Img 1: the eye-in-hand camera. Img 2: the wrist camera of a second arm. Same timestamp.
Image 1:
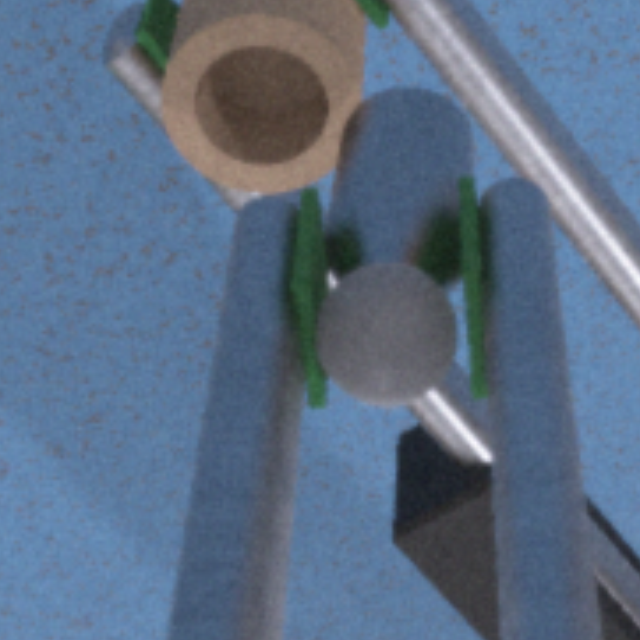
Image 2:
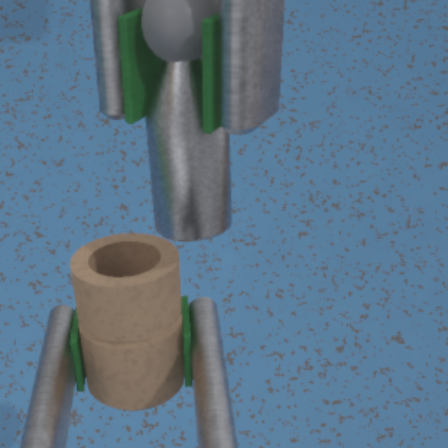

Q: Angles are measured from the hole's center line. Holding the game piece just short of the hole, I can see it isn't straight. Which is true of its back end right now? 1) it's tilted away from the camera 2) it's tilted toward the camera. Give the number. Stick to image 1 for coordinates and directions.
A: 2
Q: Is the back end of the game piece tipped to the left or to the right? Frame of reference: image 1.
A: left
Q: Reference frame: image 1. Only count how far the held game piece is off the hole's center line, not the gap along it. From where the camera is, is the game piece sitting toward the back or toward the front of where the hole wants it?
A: front
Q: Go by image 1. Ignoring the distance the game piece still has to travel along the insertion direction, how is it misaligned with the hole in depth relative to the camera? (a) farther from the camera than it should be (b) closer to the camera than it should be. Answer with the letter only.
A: b
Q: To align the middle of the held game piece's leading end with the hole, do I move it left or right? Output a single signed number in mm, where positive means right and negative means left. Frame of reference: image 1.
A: -15.4
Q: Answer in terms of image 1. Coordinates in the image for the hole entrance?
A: [261, 106]
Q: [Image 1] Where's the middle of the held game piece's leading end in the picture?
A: [408, 145]
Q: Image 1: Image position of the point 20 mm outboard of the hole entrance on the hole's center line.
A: [246, 207]
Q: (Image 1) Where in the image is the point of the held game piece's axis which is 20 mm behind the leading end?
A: [396, 250]
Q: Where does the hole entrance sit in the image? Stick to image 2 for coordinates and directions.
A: [124, 258]
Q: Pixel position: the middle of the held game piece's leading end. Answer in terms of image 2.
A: [193, 226]
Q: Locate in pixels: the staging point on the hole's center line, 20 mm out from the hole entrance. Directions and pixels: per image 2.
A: [115, 160]
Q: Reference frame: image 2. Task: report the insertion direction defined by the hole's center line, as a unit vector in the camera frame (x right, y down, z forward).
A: [0.10, 0.80, 0.59]
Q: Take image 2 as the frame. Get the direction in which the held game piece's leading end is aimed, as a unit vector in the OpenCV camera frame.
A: [0.12, 0.83, 0.54]
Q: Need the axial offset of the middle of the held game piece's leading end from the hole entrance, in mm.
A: 10.0
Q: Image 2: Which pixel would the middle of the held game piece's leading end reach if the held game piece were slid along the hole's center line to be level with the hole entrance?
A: [194, 275]
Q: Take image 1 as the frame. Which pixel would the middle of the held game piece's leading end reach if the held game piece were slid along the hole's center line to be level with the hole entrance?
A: [408, 96]
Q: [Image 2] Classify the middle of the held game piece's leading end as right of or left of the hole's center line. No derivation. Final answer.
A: Right
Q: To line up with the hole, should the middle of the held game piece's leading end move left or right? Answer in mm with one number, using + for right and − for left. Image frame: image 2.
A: -13.1
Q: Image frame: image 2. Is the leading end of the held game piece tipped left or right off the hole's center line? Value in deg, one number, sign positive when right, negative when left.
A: 1
